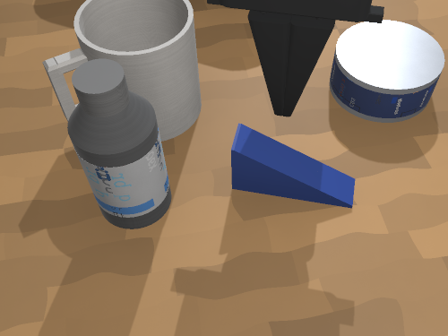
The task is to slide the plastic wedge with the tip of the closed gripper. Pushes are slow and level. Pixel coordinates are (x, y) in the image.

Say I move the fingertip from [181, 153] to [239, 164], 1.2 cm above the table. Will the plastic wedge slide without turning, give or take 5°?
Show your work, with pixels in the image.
In the image, it goes mostly right.
The center of mass is at [277, 169].
The push's line passes through the center of mass.
Pushing right, through the center of mass, slides it with almost no turn.
Answer: Yes.
